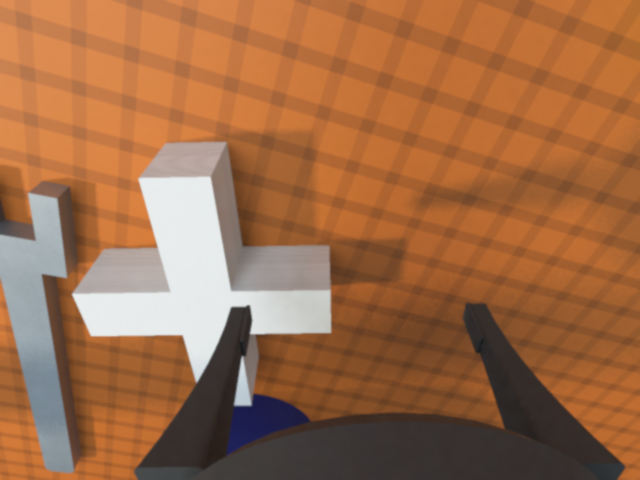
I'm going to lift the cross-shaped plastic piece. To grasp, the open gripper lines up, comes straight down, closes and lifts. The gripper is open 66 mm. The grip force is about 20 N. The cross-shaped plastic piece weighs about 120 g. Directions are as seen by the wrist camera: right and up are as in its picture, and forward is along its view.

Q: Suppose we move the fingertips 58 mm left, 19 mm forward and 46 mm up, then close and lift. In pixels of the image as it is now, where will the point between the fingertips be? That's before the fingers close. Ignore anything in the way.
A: (190, 174)

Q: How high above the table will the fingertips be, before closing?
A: 16 mm

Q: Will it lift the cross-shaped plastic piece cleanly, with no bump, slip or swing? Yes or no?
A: Yes

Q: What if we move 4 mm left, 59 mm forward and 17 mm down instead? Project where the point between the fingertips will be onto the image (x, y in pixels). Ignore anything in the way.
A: (337, 327)

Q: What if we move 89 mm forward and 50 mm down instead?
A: (342, 379)

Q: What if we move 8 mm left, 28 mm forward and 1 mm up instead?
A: (328, 297)

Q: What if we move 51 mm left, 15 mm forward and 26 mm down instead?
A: (204, 379)
